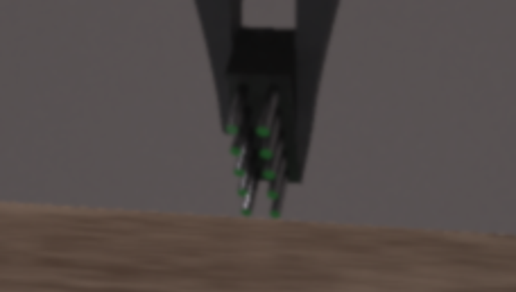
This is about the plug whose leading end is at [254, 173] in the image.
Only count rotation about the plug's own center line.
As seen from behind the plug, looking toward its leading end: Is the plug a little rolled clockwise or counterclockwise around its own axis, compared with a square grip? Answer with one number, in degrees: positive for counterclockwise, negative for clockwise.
0.5
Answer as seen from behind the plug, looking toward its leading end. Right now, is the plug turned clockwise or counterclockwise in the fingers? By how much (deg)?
0.5 degrees counterclockwise
